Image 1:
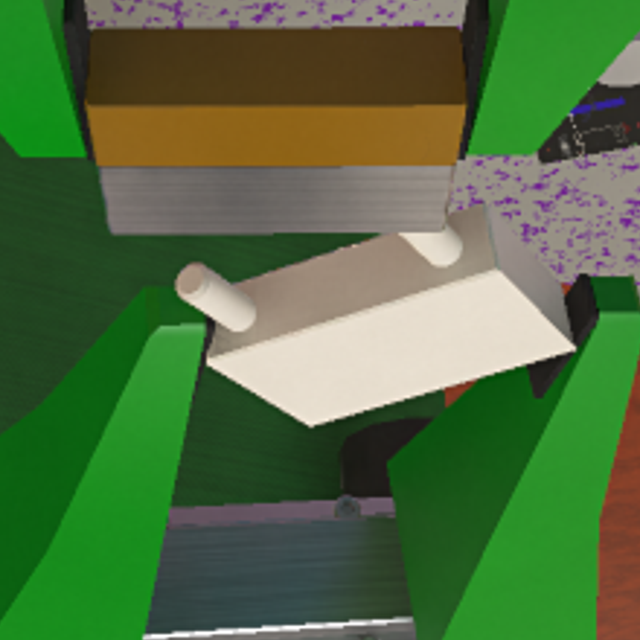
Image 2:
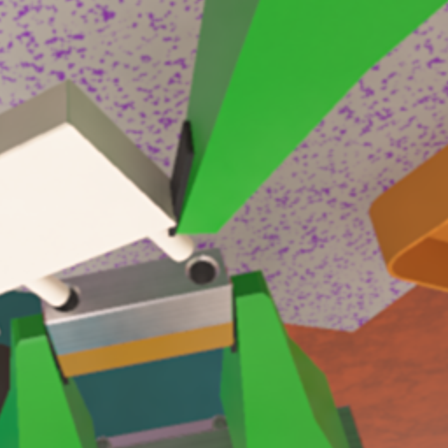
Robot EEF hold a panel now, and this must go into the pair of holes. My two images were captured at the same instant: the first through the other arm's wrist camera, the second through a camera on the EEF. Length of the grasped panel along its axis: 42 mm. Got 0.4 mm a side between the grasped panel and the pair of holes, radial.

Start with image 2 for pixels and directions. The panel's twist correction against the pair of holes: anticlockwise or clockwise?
The twist correction is anticlockwise.

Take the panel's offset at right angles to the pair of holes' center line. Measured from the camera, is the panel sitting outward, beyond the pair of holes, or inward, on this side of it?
Inward

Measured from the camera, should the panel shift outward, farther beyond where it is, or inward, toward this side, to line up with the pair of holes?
Outward

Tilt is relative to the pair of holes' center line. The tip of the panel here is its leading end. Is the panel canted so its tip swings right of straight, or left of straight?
Right

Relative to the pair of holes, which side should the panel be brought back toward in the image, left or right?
Right

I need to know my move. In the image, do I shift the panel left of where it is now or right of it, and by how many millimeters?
Right of it, 1.9 mm

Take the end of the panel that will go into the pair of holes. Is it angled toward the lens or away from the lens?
Toward the lens

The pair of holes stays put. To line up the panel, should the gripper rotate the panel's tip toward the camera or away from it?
Rotate the tip 6° away from the camera.
